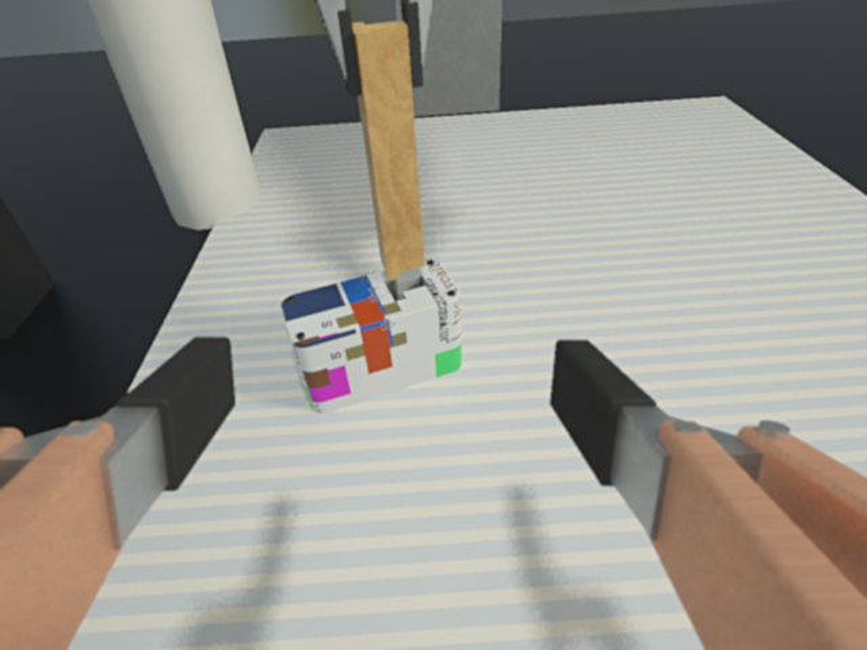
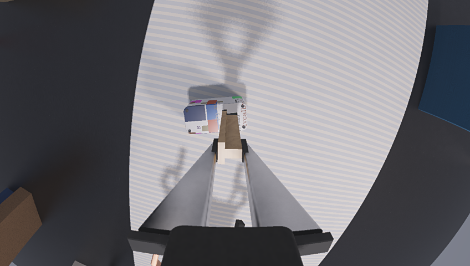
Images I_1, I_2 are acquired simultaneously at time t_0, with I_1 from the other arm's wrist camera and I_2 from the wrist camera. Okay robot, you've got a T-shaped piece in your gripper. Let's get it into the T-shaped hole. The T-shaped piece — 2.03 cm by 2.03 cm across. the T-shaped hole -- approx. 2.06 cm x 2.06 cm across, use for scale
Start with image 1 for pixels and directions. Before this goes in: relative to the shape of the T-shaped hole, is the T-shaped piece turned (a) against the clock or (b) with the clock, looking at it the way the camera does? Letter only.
b
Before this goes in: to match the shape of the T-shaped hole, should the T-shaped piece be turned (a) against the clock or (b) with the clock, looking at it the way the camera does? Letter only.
a
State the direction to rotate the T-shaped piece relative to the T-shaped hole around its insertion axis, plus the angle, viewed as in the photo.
counterclockwise, 6°
